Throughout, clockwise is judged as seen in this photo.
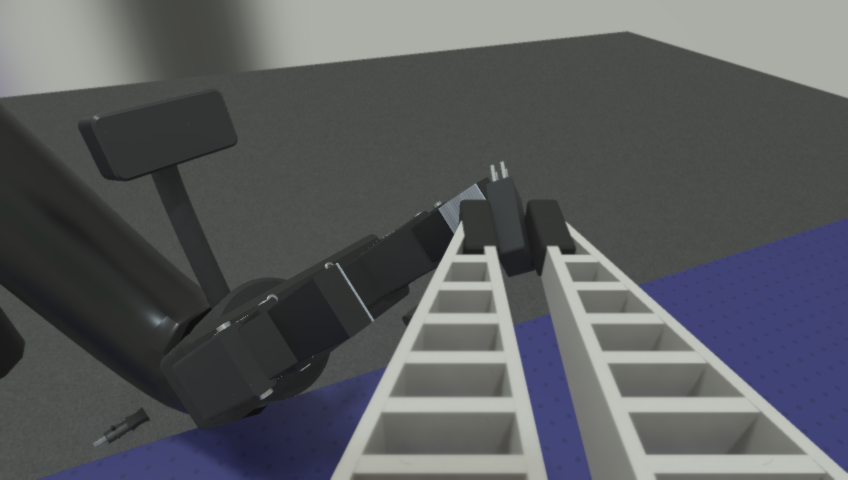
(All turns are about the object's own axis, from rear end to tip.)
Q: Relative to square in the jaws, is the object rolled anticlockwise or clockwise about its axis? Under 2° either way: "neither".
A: anticlockwise
